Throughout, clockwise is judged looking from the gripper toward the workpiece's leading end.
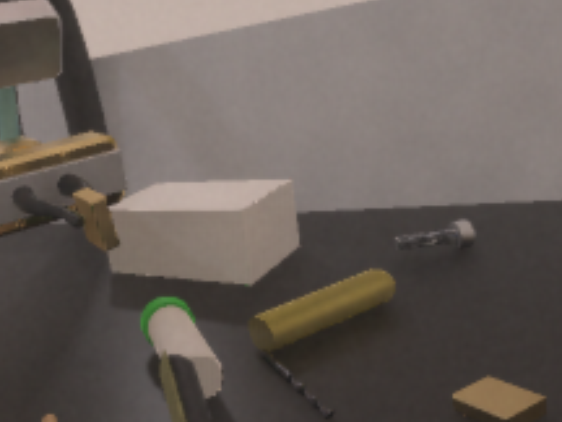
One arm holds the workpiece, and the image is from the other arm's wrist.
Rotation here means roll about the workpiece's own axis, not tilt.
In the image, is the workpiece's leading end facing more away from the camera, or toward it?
toward
